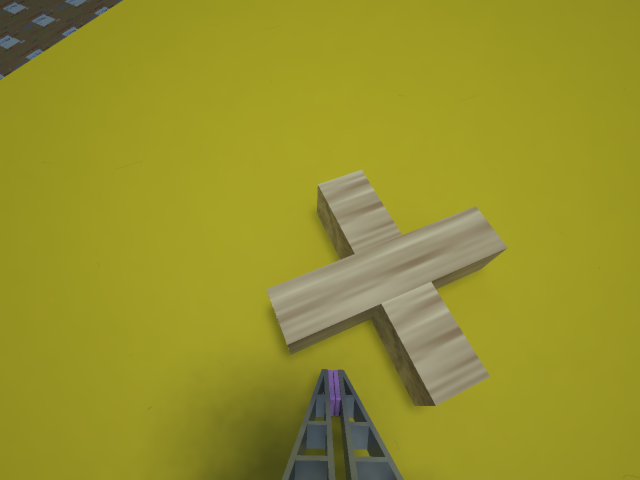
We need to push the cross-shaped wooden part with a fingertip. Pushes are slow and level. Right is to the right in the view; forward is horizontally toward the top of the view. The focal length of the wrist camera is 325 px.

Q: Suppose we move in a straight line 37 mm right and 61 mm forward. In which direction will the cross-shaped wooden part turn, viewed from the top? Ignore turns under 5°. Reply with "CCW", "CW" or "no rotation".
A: no rotation
